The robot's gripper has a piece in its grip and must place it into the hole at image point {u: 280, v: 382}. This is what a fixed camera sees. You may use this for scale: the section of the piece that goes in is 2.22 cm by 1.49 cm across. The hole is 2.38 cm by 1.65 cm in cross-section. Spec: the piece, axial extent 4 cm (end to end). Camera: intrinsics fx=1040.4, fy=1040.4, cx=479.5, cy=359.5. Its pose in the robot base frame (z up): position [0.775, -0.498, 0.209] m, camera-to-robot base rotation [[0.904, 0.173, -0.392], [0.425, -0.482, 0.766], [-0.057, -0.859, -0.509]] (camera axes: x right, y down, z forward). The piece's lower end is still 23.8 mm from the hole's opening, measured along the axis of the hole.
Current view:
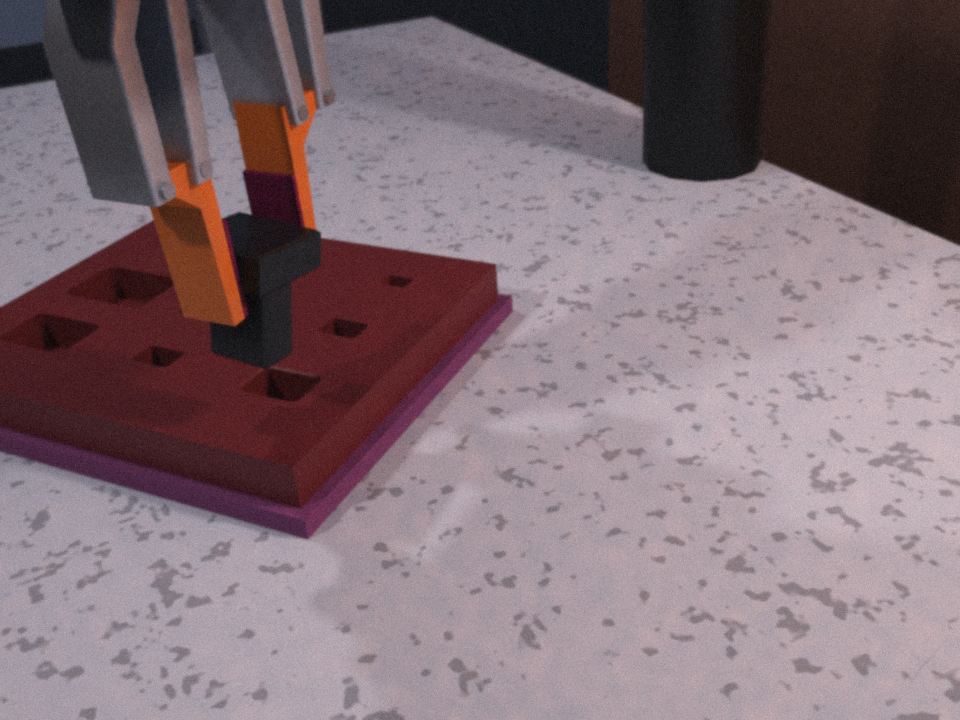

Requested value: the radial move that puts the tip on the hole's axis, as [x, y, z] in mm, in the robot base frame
[-7.0, 19.5, 0.0]
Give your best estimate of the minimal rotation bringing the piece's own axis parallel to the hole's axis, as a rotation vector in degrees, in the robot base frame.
[8, -4, 0]
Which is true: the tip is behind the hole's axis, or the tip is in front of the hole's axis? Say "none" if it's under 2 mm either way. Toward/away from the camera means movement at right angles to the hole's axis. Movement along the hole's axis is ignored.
in front
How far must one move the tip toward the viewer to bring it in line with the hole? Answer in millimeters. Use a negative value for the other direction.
-19.4
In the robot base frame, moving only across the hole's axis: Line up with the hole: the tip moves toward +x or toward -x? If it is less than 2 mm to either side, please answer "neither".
-x
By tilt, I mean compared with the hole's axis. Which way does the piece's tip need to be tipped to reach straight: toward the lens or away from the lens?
Away from the lens, by 3°.
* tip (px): [251, 353]
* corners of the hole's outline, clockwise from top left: [237, 388], [265, 365], [322, 377], [295, 401]
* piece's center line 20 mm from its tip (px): [250, 295]
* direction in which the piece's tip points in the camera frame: [-0.07, 0.90, 0.43]
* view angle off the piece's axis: 65°
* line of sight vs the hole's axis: 59°
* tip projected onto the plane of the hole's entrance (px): [264, 416]
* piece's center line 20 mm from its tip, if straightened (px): [240, 297]
